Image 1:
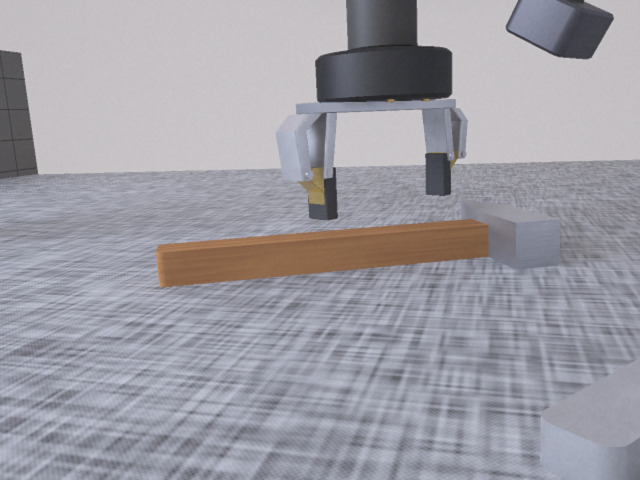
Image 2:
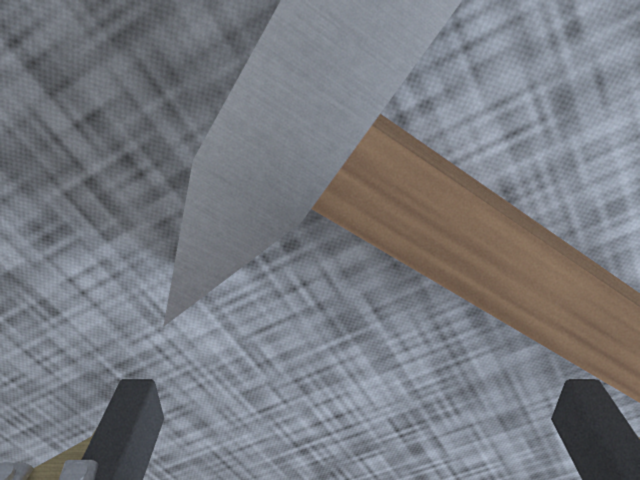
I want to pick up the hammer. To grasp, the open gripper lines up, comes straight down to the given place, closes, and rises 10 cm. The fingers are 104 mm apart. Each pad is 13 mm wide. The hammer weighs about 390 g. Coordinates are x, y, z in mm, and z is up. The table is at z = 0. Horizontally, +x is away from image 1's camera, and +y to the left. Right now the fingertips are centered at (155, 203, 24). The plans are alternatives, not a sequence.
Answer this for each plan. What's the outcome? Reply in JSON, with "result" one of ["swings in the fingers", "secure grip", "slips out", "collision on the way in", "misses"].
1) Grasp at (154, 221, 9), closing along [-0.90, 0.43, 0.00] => {"result": "collision on the way in"}
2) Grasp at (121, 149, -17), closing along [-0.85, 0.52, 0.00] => {"result": "collision on the way in"}
